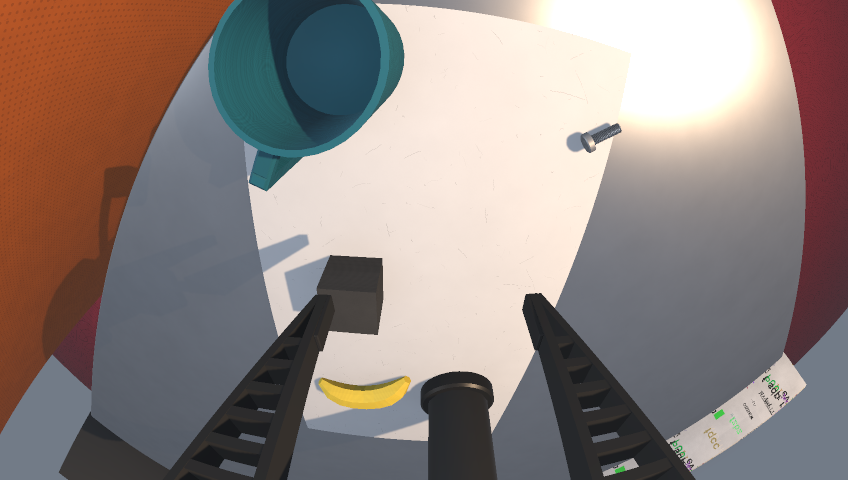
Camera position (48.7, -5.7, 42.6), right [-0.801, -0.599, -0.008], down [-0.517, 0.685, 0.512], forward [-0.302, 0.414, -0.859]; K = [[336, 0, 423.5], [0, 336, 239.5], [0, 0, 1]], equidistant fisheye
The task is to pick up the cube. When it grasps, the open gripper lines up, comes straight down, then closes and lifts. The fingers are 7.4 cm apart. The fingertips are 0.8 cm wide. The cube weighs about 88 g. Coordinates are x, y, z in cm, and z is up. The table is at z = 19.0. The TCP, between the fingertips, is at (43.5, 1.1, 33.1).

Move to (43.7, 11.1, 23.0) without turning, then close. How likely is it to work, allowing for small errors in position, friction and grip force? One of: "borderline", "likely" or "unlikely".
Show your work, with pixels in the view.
Open fingertips: (303, 290) and (394, 292)
Their height above the table: 4.0 cm
Way in: clear.
The fingers overlap it by 0.6 cm from their tips.
Width at the pads: 4.6 cm
Once gripped, the pads press on it head-on.
Weight: about 88 g
Center of mass: (353, 294), 1.7 cm horizontally from the middle of where it's gripped
The pads can hold that.
Answer: likely

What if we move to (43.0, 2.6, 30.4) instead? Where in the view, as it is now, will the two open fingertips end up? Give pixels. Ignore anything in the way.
(341, 288) and (496, 288)

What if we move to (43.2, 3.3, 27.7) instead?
(341, 264) and (476, 264)
